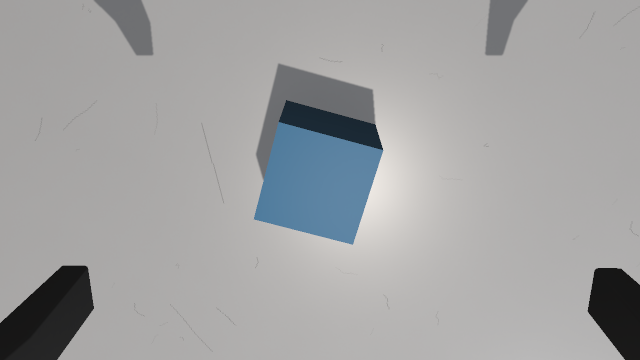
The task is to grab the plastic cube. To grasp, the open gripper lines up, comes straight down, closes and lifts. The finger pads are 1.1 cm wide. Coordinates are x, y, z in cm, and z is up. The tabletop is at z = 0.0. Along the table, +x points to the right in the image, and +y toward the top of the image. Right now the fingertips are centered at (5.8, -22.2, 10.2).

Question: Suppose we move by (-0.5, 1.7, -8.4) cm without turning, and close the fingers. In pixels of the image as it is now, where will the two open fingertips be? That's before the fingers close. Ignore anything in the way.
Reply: (165, 118) and (476, 118)

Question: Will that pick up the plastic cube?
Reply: No.

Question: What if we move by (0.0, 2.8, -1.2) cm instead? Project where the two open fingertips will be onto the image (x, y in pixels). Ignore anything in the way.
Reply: (96, 145) and (586, 146)

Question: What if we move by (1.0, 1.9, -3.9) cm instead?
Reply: (176, 150) and (576, 151)

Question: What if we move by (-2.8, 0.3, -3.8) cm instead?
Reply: (39, 206) and (426, 207)
